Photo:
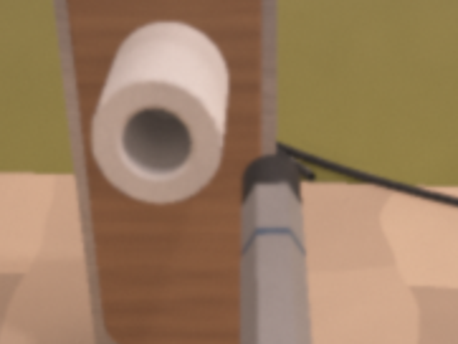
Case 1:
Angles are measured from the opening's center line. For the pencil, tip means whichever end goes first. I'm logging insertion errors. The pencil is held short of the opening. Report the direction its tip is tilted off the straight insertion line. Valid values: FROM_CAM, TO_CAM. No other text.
TO_CAM
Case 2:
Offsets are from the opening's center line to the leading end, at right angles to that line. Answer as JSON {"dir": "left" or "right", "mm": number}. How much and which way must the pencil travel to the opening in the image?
{"dir": "left", "mm": 19.0}
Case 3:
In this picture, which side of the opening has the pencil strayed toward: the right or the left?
It has strayed toward the right.
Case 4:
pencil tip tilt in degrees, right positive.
-2
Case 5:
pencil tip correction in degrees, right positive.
2
